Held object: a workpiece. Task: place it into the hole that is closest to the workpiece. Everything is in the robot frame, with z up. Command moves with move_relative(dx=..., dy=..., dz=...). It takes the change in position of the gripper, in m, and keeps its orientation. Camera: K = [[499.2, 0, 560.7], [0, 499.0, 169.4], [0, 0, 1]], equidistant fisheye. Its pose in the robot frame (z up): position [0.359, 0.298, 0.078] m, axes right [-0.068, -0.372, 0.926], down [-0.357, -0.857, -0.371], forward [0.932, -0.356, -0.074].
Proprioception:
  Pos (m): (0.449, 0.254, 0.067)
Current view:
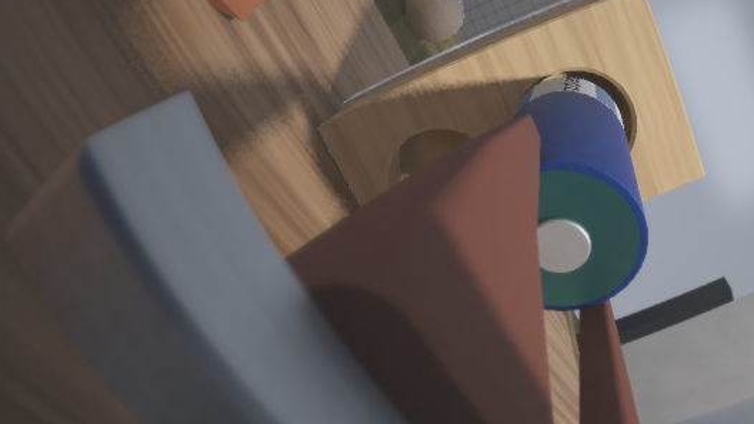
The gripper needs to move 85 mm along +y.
move_relative(dx=0.000, dy=0.085, dz=0.000)

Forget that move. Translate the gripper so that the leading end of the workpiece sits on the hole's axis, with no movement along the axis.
move_relative(dx=0.000, dy=-0.001, dz=0.003)
